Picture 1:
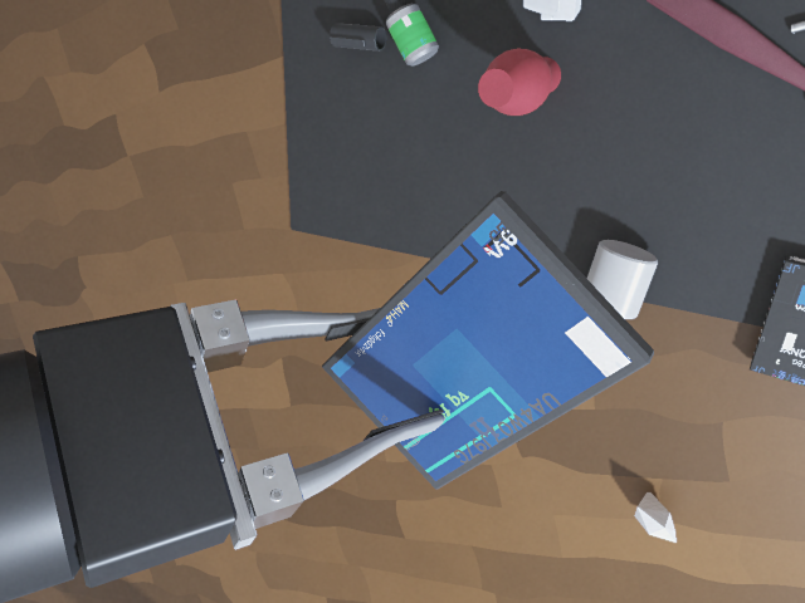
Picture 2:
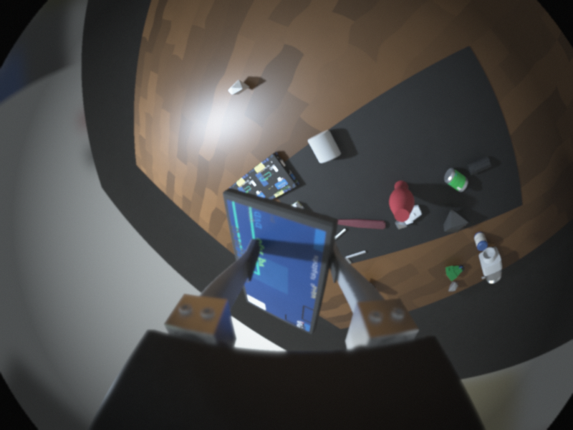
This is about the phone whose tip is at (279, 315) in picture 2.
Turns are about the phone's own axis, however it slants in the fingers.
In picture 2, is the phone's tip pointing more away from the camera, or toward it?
Away
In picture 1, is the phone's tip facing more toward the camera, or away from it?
Toward
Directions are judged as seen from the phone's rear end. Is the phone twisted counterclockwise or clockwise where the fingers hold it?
Clockwise
